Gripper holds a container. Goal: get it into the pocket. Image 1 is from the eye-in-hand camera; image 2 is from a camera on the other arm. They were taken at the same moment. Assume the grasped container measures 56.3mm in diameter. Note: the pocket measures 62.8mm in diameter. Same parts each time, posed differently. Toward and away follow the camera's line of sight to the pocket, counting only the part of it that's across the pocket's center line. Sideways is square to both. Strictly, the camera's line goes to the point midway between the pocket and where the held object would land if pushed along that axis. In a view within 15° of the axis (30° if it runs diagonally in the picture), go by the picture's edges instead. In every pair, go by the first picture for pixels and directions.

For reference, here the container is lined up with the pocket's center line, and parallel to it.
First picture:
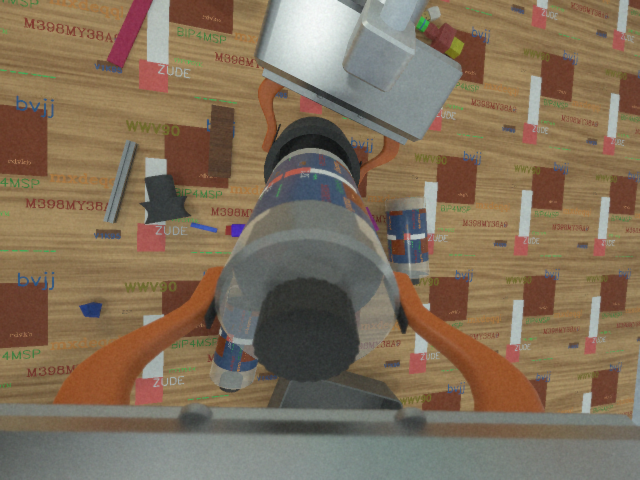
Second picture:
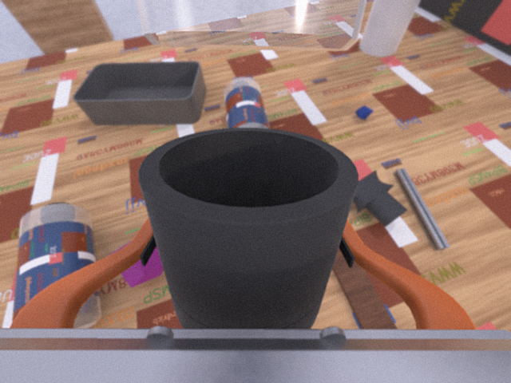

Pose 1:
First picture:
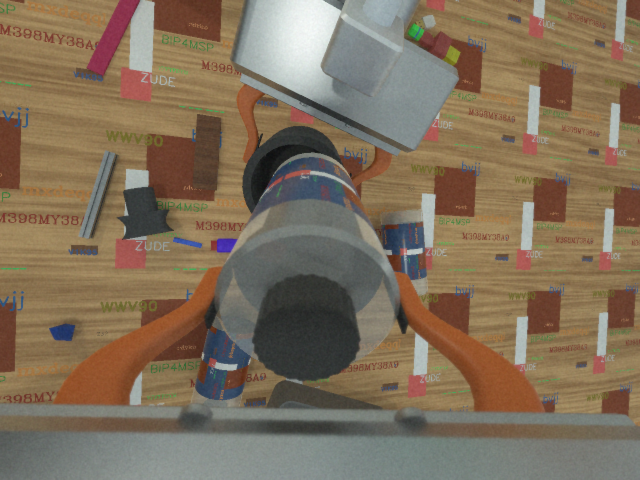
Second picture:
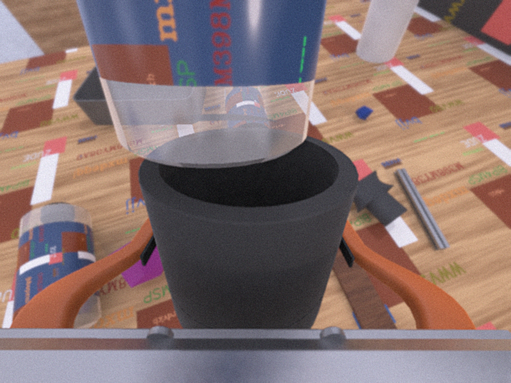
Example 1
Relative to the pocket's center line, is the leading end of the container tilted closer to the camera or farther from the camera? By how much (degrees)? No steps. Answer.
0.0 deg

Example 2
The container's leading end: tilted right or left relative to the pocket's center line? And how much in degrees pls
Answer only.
0.0 deg

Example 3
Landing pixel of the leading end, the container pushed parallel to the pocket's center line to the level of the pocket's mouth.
[311, 190]

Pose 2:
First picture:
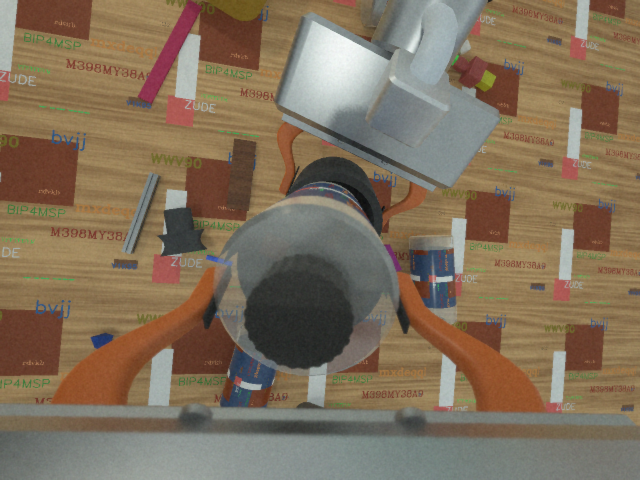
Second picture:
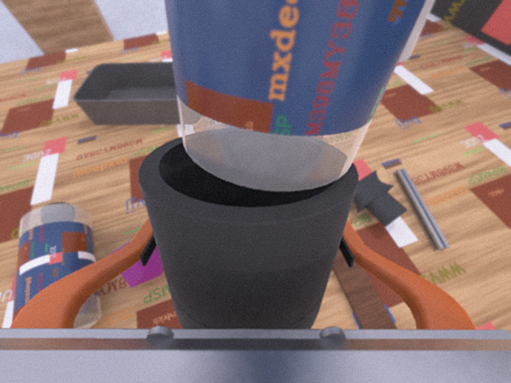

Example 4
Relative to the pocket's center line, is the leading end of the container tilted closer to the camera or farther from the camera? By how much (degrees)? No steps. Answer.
farther, 10.2 deg

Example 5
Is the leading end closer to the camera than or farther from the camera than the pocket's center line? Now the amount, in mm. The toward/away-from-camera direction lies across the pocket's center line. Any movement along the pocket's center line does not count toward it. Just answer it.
closer, 3 mm

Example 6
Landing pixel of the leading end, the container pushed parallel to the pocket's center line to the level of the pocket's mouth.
[322, 219]

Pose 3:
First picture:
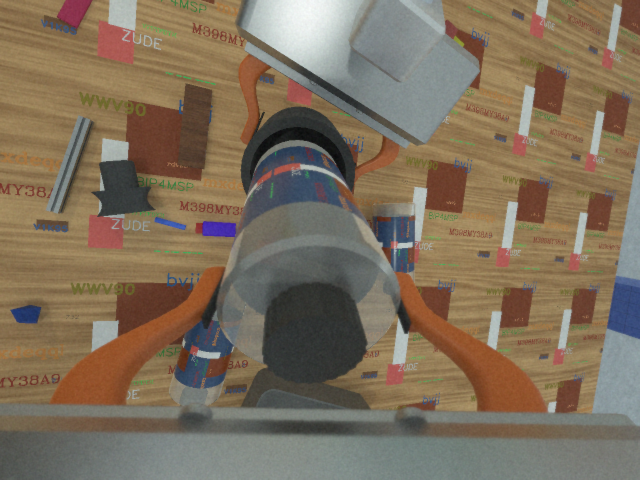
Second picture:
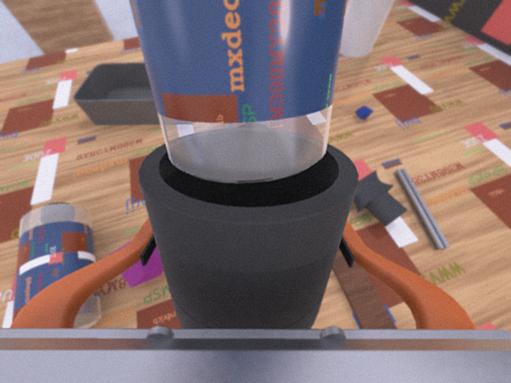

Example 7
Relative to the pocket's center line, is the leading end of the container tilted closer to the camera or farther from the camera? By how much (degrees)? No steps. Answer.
closer, 1.6 deg

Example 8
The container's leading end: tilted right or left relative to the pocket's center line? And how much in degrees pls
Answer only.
left, 3.2 deg

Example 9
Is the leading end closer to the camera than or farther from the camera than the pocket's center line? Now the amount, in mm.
farther, 4 mm

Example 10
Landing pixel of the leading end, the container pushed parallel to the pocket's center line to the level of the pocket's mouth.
[297, 182]

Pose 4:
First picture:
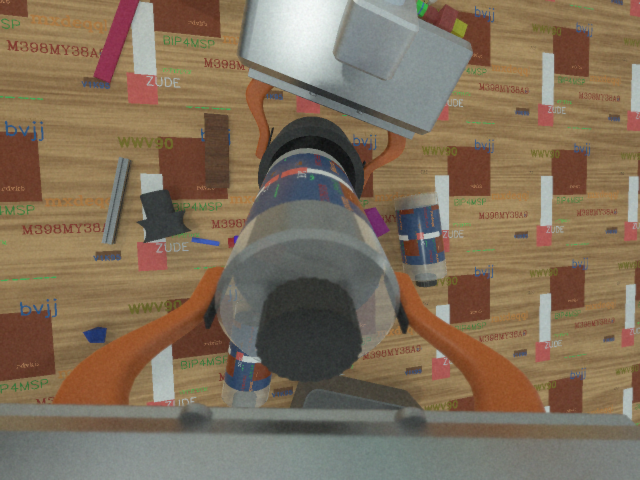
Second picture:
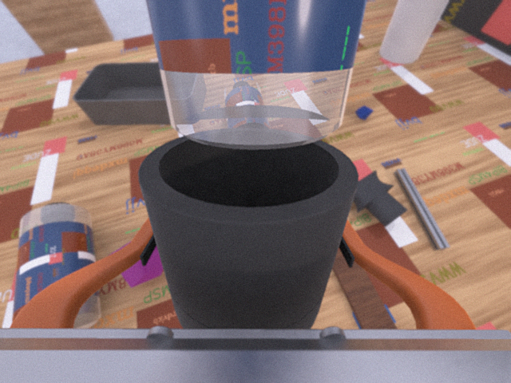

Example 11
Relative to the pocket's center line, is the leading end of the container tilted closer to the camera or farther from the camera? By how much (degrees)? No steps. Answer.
farther, 0.2 deg

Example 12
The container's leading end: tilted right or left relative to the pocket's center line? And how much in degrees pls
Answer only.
left, 1.8 deg

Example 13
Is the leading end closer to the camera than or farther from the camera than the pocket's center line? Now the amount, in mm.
farther, 2 mm

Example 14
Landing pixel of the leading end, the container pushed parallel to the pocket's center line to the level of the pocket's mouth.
[307, 185]

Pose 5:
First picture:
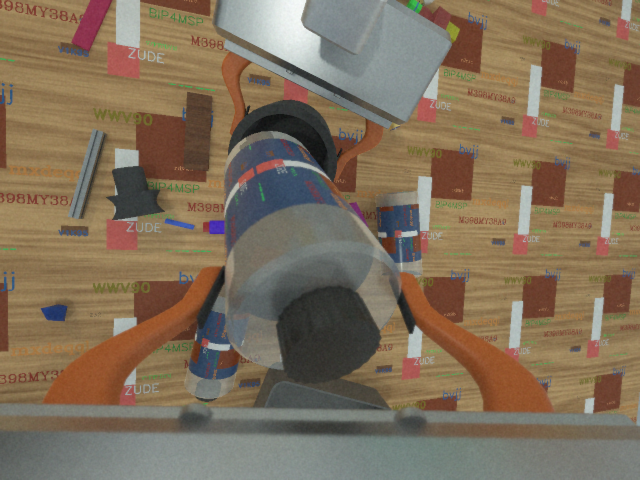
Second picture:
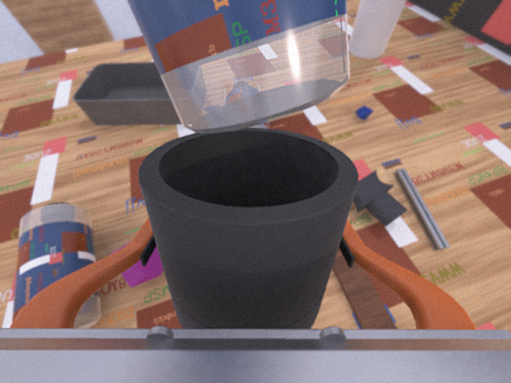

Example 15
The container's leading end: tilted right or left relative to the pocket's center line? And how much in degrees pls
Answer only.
left, 16.9 deg

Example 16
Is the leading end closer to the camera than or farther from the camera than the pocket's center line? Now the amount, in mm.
farther, 6 mm

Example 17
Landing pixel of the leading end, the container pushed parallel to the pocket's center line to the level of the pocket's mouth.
[274, 168]
